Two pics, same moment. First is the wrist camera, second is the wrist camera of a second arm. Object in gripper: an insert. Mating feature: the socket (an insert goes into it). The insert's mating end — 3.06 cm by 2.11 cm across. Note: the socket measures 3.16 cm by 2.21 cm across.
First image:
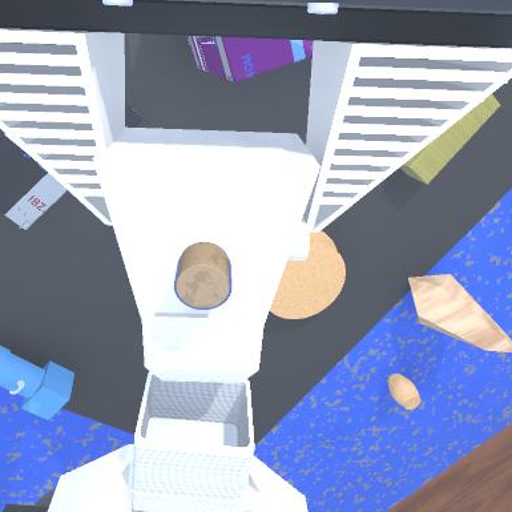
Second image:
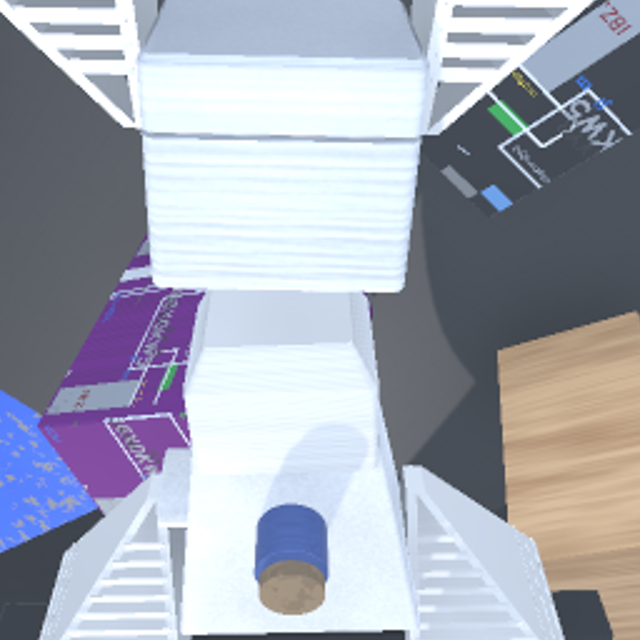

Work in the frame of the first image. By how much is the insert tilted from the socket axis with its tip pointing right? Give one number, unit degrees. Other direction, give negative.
5
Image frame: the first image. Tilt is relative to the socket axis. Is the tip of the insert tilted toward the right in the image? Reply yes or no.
yes
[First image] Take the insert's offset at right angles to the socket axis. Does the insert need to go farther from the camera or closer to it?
Closer to the camera, by 2.9 mm.
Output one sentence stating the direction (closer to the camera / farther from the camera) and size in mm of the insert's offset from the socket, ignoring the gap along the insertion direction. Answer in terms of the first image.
The insert is 2.9 mm farther from the camera.
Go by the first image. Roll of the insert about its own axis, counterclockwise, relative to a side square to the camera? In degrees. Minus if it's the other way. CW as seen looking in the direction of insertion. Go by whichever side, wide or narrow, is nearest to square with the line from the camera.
-1
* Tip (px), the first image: [202, 358]
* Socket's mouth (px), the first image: [197, 406]
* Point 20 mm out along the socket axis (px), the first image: [203, 359]
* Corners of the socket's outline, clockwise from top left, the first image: [152, 371], [246, 380], [250, 448], [138, 438]
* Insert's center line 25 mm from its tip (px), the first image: [204, 291]
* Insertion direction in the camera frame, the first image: [-0.12, 0.91, 0.40]
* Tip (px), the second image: [278, 307]
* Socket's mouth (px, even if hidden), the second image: [279, 234]
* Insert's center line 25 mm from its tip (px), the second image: [287, 416]
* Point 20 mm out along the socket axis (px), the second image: [277, 334]
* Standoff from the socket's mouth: 17.2 mm
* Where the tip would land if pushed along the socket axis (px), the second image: [280, 222]
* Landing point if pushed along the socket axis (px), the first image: [197, 398]
